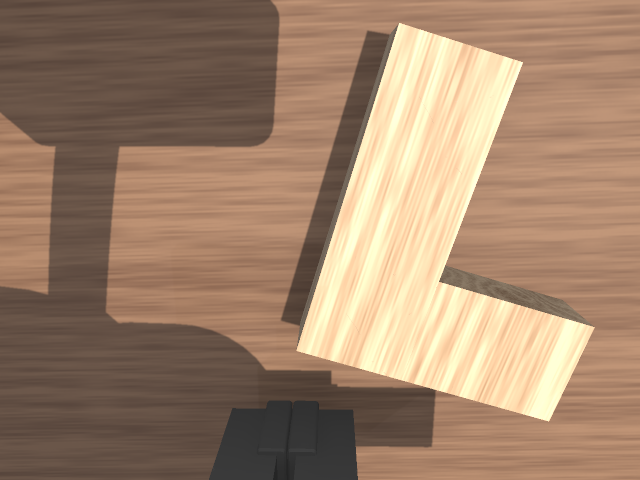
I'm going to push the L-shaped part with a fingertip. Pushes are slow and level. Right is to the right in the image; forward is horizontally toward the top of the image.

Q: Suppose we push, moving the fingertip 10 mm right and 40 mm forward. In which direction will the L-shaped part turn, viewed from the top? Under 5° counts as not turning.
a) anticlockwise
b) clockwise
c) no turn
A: b

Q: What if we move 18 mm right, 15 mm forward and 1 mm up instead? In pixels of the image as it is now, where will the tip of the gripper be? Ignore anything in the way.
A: (362, 390)

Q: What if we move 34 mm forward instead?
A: (291, 323)
